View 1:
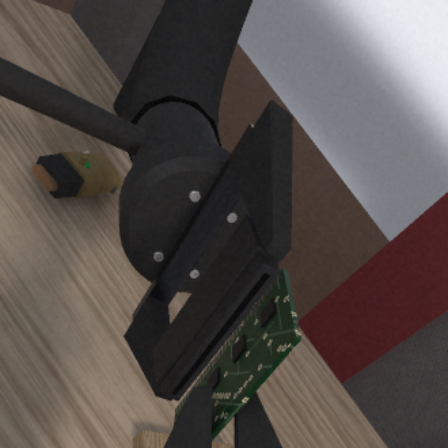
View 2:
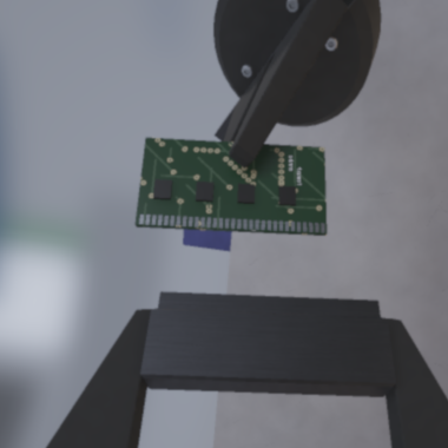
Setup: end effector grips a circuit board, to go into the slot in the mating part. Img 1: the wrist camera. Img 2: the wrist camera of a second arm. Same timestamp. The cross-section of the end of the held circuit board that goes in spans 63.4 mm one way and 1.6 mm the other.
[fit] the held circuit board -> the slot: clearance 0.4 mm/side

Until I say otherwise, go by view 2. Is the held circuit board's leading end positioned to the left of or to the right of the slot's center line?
Left
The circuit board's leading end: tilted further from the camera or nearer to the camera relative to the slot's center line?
Further
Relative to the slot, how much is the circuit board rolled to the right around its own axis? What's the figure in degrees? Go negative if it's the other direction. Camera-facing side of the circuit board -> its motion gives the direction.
1.1
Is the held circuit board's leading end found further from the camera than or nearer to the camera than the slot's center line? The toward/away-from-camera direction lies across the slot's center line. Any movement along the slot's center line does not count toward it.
Nearer
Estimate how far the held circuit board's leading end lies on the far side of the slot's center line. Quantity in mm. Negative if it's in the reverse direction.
-8.7
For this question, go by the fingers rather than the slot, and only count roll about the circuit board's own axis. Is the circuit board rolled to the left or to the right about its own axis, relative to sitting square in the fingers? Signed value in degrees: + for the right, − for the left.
-29.2
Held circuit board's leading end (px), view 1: (225, 347)
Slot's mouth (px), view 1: (215, 340)
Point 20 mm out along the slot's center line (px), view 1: (224, 378)
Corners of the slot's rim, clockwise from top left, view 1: (264, 274), (269, 276), (176, 395), (171, 393)
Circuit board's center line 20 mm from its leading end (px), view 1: (225, 387)
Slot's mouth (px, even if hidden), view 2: (269, 301)
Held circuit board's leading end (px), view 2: (231, 230)
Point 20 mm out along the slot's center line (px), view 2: (270, 252)
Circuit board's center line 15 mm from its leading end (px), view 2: (233, 191)
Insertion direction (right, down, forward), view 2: [-0.02, 0.88, -0.47]
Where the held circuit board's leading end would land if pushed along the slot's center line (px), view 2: (228, 284)
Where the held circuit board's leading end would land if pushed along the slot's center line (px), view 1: (215, 305)
